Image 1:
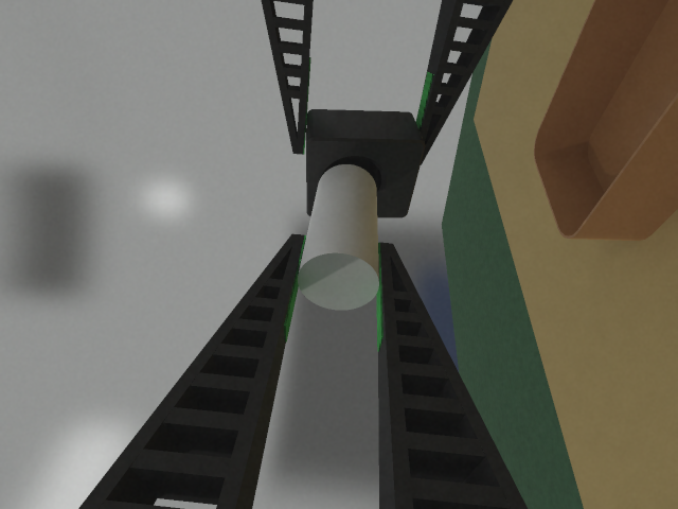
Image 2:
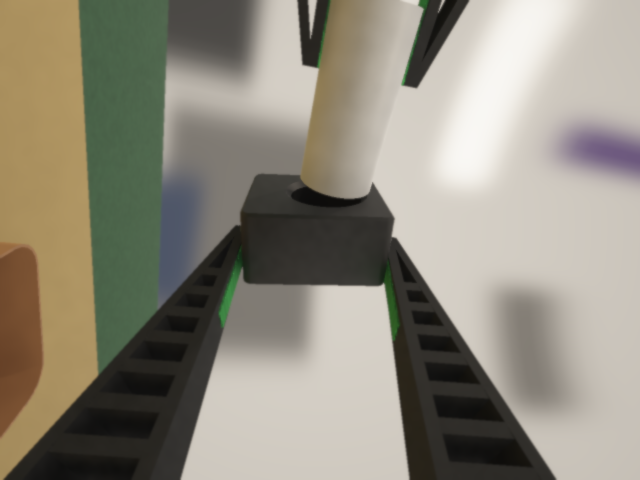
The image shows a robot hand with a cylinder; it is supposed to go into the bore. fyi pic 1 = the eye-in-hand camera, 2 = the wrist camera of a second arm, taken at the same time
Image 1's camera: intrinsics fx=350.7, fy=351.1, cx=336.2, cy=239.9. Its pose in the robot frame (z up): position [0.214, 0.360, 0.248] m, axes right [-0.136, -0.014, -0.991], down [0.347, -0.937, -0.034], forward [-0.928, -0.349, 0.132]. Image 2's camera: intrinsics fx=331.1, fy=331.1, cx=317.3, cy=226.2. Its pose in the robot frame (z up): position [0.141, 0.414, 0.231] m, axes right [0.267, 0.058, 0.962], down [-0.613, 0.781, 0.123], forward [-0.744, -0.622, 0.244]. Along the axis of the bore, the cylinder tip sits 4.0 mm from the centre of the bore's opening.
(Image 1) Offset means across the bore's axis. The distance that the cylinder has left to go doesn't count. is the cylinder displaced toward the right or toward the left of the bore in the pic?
toward the left

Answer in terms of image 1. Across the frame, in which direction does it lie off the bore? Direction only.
left
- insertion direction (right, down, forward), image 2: [-0.05, 0.90, 0.44]
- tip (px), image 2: [335, 181]

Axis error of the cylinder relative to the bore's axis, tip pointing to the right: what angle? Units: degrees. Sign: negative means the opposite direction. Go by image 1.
6.1

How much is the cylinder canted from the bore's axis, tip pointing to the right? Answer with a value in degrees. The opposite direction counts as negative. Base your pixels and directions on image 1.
6.1
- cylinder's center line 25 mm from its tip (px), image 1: [343, 225]
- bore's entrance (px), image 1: [353, 185]
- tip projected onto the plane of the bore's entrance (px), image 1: [346, 185]
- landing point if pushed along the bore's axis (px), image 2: [334, 191]
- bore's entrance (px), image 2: [326, 191]
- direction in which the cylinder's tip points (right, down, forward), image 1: [0.07, -0.63, 0.77]
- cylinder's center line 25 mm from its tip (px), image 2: [351, 112]
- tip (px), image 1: [347, 191]
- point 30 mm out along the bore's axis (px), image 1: [359, 232]
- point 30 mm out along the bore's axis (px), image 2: [332, 106]

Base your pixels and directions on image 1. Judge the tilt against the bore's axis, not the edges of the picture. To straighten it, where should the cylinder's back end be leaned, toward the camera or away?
It should be leaned away from the camera.
